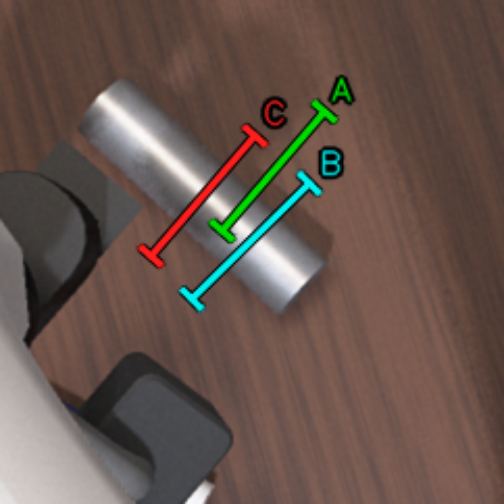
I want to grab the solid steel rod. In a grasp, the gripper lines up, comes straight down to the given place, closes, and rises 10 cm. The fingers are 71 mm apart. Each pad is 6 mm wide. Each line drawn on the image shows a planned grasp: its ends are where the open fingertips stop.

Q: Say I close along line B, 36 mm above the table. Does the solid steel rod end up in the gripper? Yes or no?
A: No
